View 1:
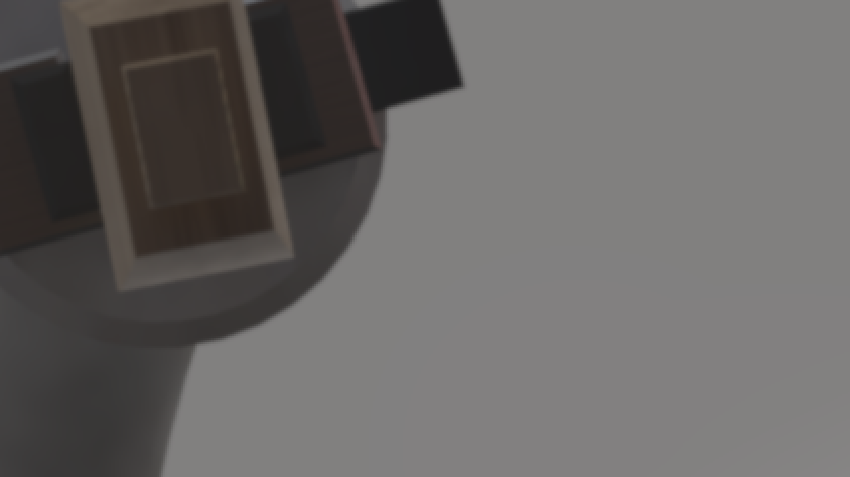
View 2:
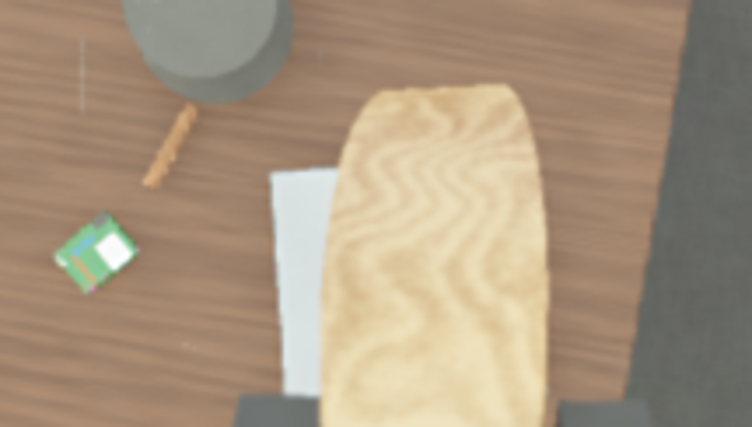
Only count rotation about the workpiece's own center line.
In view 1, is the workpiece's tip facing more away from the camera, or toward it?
toward

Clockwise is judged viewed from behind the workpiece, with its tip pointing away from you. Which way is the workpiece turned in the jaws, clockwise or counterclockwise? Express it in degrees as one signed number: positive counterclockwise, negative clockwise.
5

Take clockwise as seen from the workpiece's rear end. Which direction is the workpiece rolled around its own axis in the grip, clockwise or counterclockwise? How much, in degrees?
5° counterclockwise

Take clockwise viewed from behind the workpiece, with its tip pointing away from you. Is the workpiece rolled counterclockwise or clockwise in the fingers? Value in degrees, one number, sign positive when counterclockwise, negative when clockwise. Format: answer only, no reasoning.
5
